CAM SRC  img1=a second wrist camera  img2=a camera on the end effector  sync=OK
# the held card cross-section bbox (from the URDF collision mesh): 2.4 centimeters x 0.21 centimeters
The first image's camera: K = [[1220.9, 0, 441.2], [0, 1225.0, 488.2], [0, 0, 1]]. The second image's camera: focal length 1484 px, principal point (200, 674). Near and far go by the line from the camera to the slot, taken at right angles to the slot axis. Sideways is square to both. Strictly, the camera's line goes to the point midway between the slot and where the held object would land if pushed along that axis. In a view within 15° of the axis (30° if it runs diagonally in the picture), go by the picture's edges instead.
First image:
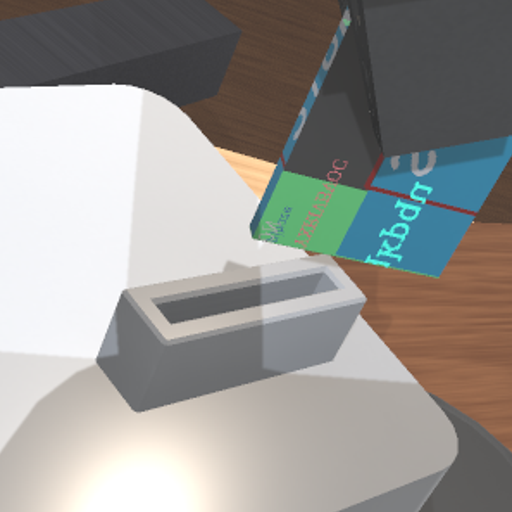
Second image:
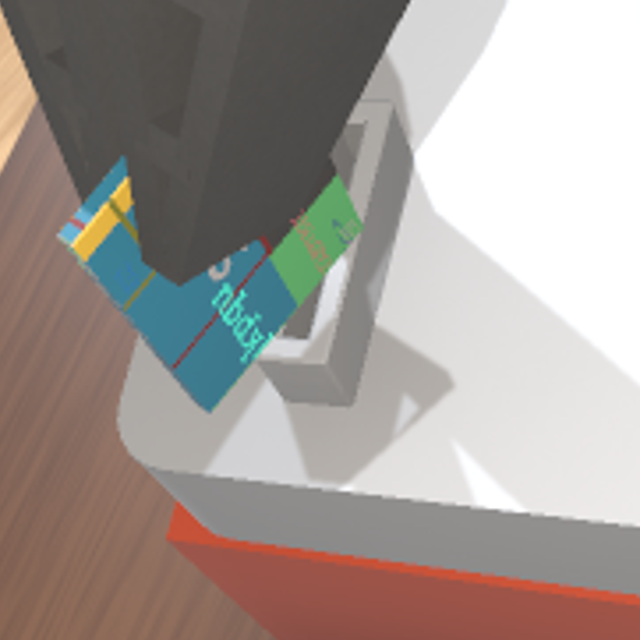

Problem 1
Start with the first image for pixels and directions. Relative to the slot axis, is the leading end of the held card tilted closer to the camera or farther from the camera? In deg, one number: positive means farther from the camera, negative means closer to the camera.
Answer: 0
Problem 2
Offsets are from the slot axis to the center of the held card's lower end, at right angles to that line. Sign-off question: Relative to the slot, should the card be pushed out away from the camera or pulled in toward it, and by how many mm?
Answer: In toward the camera, 9.9 mm
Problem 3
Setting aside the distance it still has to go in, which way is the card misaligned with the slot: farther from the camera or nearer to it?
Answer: Farther
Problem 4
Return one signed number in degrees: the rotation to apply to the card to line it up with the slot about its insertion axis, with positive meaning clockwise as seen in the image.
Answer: -27
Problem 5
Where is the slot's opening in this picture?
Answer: (254, 293)
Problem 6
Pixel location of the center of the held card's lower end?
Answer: (346, 254)
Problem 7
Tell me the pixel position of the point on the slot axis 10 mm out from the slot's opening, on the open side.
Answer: (287, 224)
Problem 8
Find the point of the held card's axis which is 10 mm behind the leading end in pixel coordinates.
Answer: (381, 187)
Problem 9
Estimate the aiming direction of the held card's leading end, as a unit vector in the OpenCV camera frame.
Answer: [-0.44, 0.63, 0.64]
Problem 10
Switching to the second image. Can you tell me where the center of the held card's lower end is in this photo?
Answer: (280, 317)
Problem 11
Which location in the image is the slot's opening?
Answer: (321, 227)
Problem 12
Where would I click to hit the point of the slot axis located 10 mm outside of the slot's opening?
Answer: (293, 172)
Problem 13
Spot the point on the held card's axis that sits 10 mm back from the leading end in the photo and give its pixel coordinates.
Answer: (247, 265)
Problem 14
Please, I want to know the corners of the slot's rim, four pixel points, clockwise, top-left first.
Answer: (336, 120), (363, 121), (306, 337), (279, 335)
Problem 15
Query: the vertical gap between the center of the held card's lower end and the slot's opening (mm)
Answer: 3.9
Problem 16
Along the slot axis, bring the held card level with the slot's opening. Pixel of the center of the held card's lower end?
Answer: (291, 335)
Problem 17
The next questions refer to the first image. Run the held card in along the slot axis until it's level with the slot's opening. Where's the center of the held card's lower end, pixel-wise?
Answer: (333, 278)
